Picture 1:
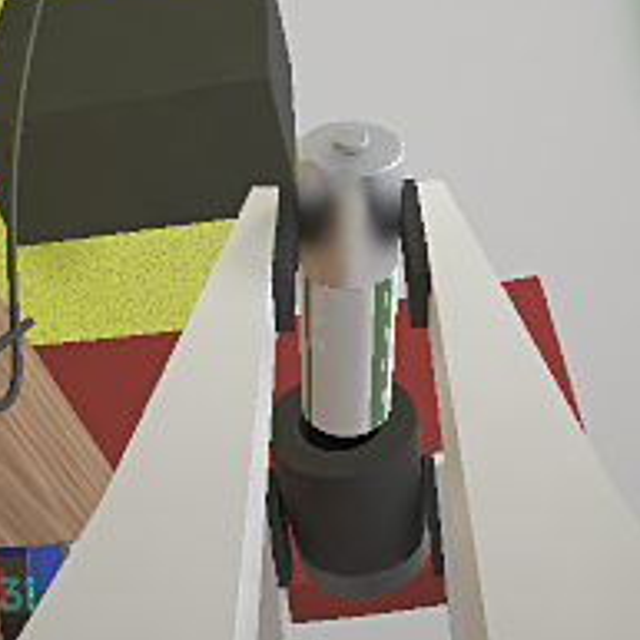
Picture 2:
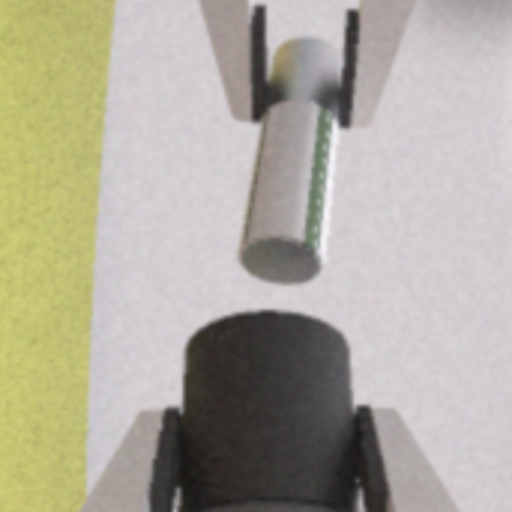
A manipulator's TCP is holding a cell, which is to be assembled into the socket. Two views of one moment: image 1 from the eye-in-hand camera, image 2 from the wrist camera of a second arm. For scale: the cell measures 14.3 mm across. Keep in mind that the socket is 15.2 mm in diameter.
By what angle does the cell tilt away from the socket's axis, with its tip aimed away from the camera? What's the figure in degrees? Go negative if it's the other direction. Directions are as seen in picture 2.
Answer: 2

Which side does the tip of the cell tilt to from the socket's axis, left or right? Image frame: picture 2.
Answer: Left

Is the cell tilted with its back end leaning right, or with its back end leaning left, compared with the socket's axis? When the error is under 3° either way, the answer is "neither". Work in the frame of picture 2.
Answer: Right

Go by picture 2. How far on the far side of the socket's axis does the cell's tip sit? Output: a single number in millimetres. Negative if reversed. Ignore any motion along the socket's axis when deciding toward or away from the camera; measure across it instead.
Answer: -9

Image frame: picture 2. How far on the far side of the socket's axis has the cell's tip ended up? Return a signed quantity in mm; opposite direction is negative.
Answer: -9
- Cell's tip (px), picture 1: (346, 405)
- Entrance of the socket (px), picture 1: (340, 420)
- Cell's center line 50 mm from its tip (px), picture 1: (350, 145)
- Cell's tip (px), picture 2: (280, 262)
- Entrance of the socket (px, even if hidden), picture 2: (267, 355)
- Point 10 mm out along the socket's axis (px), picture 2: (266, 305)
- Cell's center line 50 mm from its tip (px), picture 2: (308, 62)
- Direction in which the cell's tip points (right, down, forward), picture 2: [-0.12, 0.84, -0.53]
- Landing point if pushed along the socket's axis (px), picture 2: (281, 326)
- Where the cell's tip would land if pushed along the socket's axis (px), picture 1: (354, 455)

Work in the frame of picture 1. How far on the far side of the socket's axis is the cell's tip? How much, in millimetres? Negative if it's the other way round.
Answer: -9
